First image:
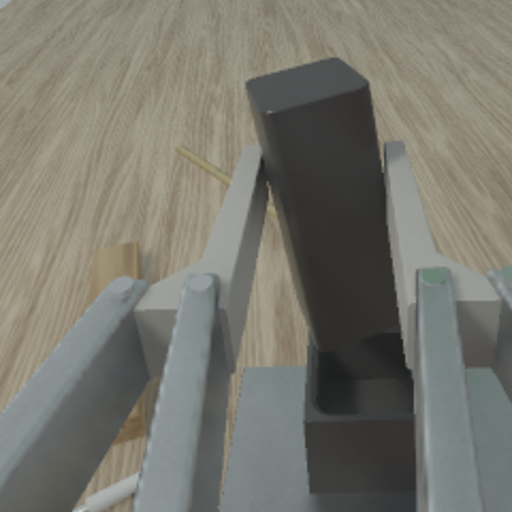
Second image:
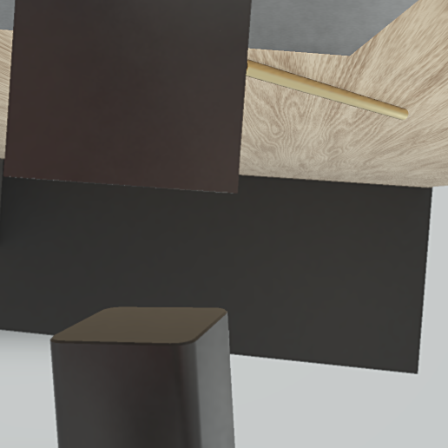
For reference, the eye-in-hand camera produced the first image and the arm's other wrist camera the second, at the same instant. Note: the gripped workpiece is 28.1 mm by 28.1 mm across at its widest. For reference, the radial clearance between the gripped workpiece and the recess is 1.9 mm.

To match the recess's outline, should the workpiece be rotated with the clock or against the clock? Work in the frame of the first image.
with
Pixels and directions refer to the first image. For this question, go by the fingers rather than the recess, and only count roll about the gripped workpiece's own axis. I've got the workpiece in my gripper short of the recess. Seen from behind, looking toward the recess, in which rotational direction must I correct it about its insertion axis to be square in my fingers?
Clockwise
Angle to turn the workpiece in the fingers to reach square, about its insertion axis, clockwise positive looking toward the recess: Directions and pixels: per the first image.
+18°
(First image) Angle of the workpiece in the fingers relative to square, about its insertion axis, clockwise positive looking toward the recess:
-18°
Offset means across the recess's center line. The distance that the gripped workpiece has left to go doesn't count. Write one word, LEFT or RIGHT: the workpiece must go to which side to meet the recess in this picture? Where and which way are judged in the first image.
RIGHT
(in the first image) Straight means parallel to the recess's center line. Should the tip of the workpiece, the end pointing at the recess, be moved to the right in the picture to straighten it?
No
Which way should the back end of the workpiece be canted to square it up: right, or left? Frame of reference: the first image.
It should be canted right.
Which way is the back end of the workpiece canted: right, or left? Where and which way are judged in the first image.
It's canted left.
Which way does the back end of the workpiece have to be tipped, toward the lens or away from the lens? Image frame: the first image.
Toward the lens
